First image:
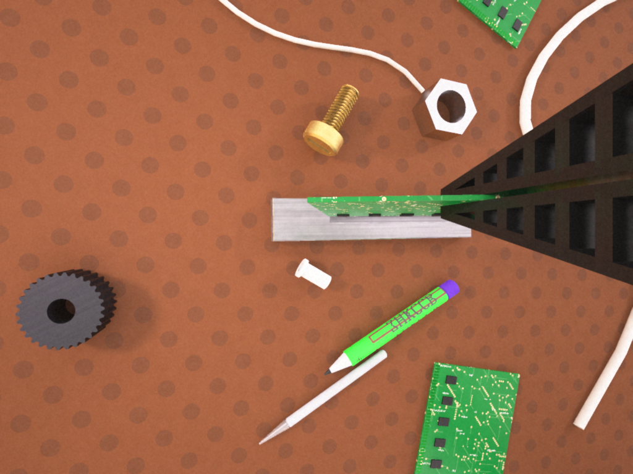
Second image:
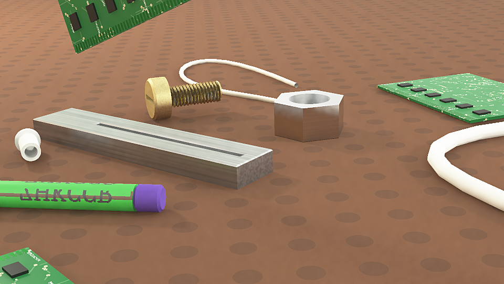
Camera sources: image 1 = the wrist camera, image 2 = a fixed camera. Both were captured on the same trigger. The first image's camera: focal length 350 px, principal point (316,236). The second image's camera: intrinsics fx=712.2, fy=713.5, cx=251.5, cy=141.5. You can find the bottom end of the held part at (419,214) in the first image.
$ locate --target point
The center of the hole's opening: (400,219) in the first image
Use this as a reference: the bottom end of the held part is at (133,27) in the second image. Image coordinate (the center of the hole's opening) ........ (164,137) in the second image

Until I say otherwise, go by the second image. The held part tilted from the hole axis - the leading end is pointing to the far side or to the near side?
near side
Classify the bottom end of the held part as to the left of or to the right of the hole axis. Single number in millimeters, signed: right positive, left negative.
-10.0
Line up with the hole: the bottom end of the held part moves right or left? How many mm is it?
right, 10.0 mm
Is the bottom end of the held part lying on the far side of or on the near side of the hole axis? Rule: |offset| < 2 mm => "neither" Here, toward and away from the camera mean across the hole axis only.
far side
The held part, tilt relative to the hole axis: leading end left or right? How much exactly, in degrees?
right, 14 degrees
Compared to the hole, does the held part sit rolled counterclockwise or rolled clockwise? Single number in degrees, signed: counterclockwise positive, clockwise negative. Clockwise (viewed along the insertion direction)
-1
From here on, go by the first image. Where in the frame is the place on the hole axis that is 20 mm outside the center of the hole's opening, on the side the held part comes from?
(416,217)
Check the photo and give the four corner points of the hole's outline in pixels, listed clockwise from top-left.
(331,216), (462,216), (462,221), (331,222)
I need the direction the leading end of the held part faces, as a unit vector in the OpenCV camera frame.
[0.13, 0.00, 0.99]
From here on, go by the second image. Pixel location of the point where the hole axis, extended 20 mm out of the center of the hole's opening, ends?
(161,94)
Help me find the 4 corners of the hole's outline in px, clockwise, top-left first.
(94,123), (100,122), (244,153), (239,155)
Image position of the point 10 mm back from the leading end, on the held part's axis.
(125,5)
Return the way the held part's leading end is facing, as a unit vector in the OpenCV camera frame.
[0.31, 0.95, 0.07]
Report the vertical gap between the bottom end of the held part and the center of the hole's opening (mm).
48.8 mm
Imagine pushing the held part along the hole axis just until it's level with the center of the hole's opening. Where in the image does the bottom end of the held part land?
(141,132)
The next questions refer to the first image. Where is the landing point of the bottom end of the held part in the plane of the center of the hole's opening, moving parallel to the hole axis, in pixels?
(378,219)
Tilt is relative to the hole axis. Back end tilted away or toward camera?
toward
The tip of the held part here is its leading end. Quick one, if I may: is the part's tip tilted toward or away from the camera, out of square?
Away
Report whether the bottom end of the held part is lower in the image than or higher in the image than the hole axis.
higher
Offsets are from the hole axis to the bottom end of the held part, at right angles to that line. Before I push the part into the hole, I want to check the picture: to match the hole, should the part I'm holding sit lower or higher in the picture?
lower
